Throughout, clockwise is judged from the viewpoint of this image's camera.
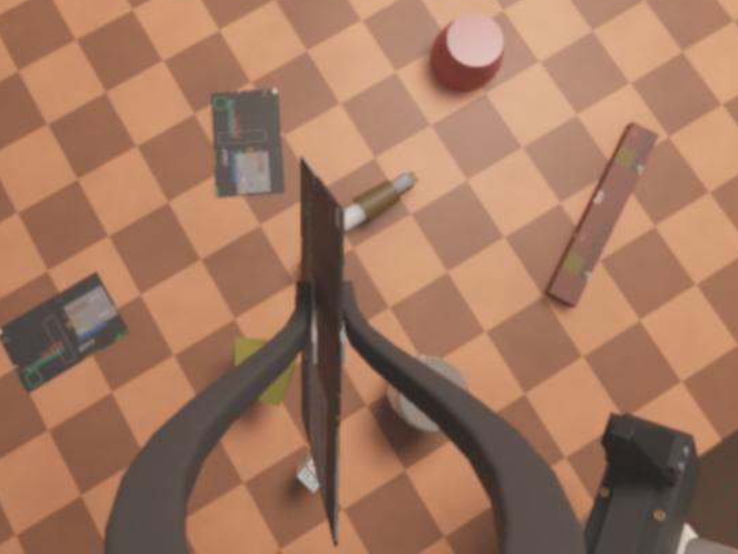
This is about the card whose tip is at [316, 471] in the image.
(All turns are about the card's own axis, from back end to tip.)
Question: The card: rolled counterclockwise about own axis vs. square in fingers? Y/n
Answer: yes
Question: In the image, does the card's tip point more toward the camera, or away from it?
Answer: away
